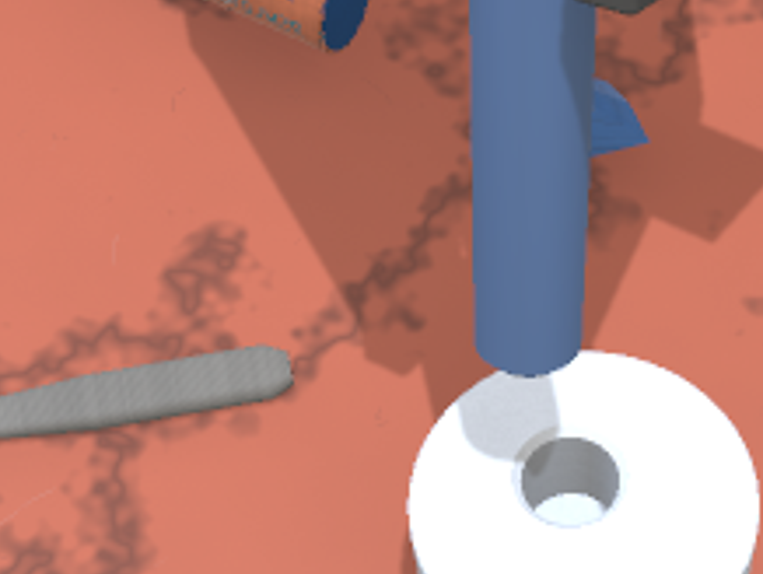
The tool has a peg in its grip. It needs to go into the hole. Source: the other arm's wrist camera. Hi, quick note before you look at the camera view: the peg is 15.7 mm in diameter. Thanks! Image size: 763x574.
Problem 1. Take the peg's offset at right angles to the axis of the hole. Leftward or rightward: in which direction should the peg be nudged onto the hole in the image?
Rightward
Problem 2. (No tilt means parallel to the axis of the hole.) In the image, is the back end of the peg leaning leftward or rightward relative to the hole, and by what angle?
Rightward, 3.2°
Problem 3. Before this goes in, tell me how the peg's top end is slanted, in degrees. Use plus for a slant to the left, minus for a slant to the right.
-3.2°
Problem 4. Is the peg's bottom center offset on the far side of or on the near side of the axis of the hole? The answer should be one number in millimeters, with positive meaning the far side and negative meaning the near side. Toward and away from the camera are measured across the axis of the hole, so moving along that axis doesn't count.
6.6
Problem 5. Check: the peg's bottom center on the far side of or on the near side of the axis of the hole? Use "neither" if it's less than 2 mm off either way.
Far side
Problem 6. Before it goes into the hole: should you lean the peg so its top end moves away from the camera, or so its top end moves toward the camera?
toward
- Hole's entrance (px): (570, 475)
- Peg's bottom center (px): (527, 349)
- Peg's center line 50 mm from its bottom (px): (533, 24)
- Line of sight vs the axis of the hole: 30.1°
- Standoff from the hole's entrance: 25.3 mm
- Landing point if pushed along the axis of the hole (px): (533, 440)
